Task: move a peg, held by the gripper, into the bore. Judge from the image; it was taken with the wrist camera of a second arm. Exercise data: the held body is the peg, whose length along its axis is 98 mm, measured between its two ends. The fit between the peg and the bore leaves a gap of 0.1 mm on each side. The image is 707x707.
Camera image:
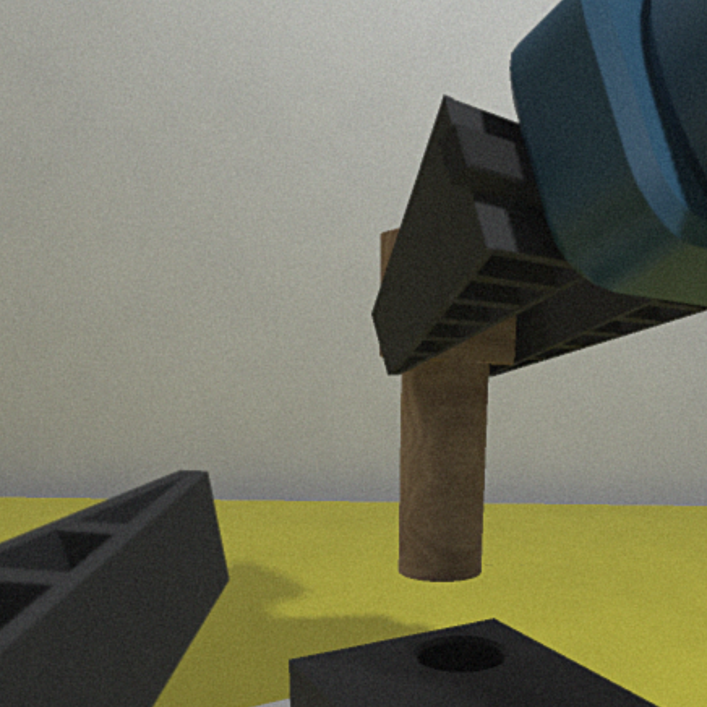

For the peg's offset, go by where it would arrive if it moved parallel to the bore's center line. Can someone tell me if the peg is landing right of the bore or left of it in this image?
It's landing left of it.
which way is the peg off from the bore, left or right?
left
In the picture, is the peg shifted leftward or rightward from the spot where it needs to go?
It's shifted leftward.
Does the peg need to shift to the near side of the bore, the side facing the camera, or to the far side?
near
